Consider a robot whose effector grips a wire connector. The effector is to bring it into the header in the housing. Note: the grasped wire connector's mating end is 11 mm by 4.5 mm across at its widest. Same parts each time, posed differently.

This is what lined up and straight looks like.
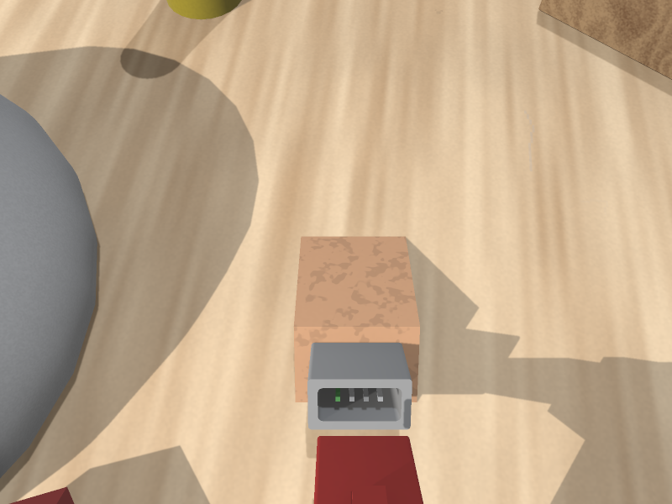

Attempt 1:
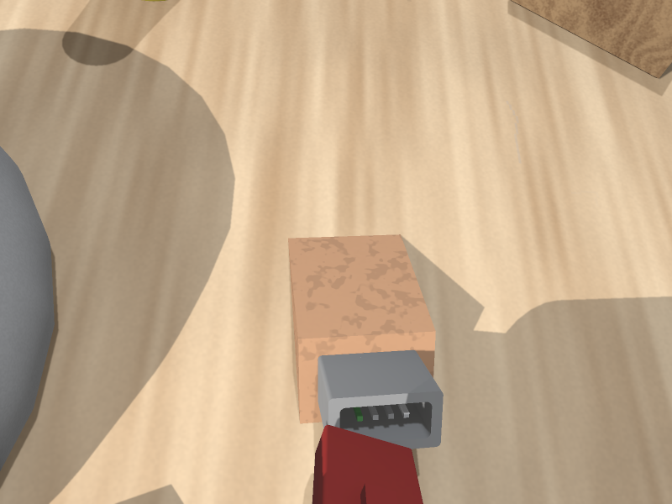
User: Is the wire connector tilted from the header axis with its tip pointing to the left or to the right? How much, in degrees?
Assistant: Right, 8°

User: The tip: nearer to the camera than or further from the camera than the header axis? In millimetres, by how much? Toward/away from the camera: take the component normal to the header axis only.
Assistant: Further, 1.1 mm

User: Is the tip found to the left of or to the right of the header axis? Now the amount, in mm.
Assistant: Left, 3.7 mm

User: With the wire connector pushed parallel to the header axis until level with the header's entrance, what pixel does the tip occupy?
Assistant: [360, 441]

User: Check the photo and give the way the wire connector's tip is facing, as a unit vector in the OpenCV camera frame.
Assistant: [0.00, -0.26, 0.97]

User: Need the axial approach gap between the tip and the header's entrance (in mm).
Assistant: 2.0 mm

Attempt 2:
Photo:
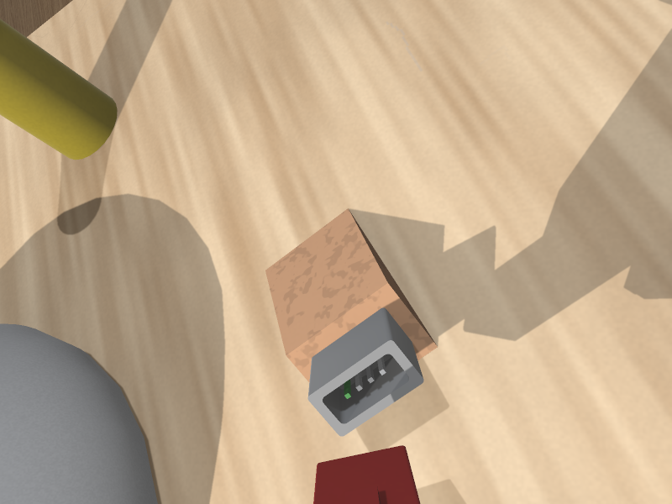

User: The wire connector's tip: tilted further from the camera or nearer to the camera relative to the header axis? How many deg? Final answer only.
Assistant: Further, 10°

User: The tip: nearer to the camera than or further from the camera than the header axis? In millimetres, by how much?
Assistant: Further, 5.4 mm

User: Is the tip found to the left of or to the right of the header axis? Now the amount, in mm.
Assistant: Left, 1.1 mm

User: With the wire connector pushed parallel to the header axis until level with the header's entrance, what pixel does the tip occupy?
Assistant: [360, 425]

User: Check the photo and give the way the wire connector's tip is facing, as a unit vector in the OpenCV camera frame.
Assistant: [0.01, -0.09, 1.00]

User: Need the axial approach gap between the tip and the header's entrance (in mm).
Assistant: 9.9 mm

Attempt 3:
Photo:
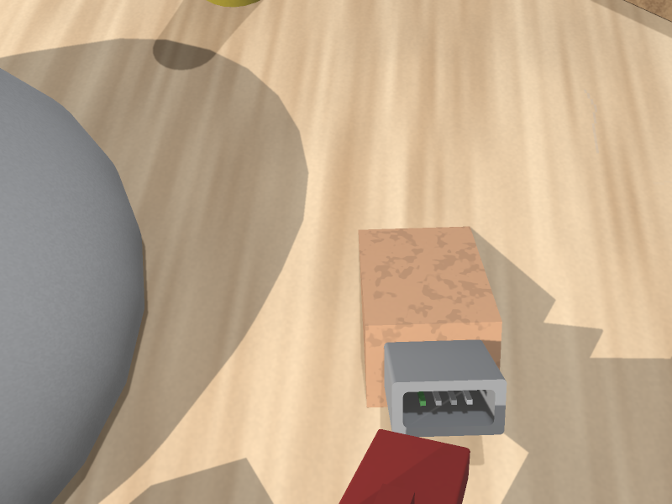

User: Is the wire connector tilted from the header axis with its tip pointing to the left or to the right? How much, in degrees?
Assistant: Right, 21°

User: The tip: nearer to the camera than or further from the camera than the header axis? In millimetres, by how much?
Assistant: Further, 1.3 mm

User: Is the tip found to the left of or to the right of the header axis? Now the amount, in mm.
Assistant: Left, 4.6 mm

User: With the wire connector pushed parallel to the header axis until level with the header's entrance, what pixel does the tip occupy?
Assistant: [416, 427]

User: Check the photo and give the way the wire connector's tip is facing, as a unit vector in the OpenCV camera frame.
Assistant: [0.36, -0.27, 0.89]

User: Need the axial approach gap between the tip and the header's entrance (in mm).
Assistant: 5.5 mm

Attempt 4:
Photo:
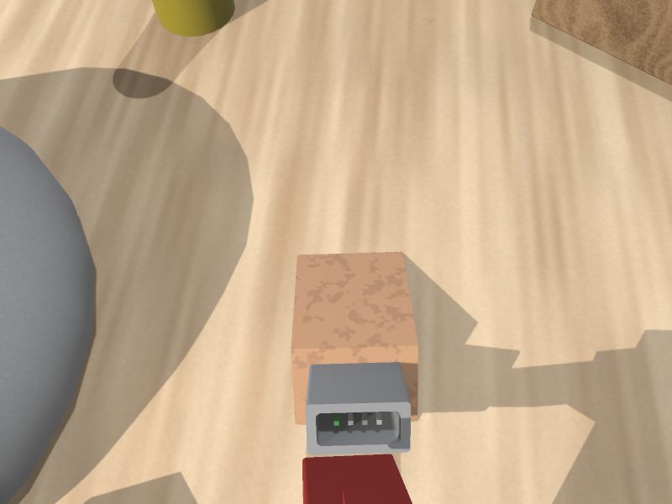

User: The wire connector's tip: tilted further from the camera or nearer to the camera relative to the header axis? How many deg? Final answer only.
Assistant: Further, 11°

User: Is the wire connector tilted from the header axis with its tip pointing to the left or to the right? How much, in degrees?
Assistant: Left, 5°

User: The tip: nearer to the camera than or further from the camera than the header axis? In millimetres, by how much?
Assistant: Nearer, 0.1 mm

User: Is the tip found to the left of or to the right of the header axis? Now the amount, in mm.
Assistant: Left, 1.6 mm

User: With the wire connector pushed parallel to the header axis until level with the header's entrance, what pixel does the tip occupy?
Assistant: [346, 428]

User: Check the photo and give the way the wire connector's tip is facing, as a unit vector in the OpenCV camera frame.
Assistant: [-0.08, -0.08, 0.99]

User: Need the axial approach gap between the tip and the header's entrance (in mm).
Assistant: 9.5 mm
